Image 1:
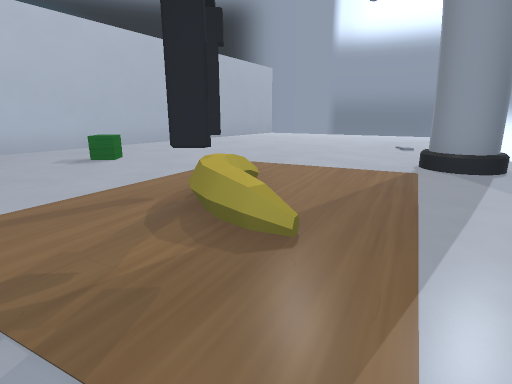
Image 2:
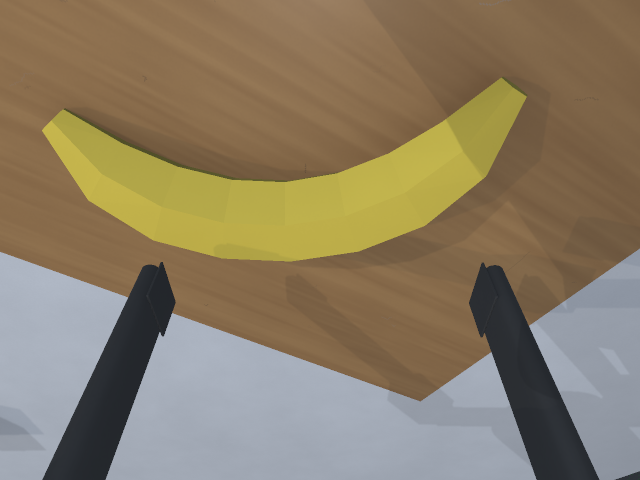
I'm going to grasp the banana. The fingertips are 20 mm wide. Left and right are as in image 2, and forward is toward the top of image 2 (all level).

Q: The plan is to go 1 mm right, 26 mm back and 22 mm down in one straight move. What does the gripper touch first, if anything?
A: Nothing
